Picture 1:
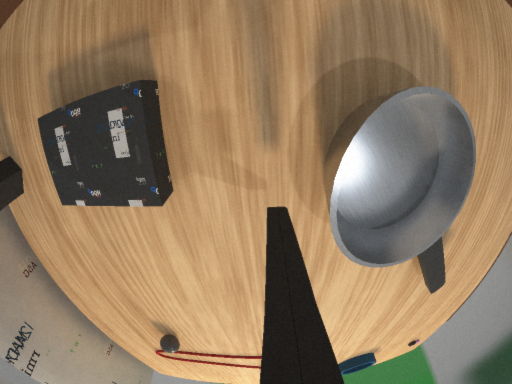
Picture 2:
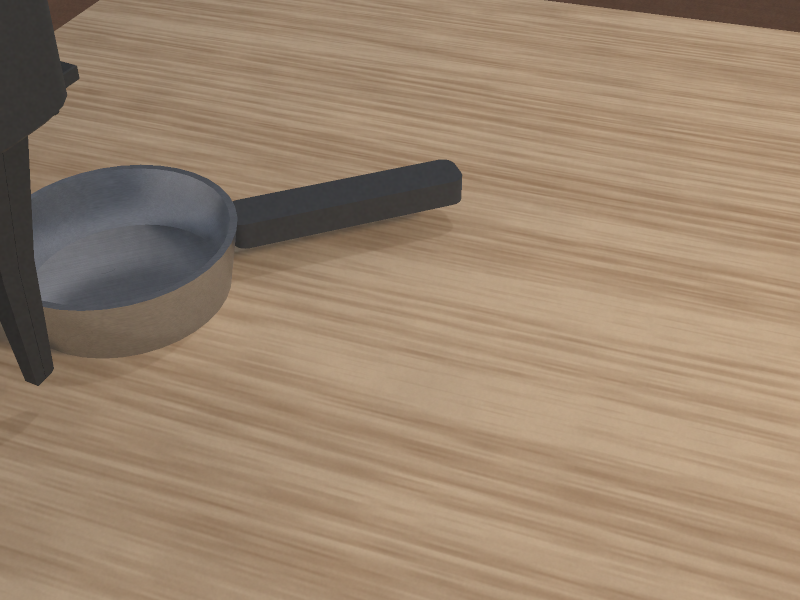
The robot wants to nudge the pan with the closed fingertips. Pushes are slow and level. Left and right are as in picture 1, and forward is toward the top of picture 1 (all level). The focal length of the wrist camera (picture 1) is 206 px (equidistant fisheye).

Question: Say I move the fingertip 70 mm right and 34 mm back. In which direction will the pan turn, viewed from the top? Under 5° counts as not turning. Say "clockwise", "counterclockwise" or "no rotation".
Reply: counterclockwise
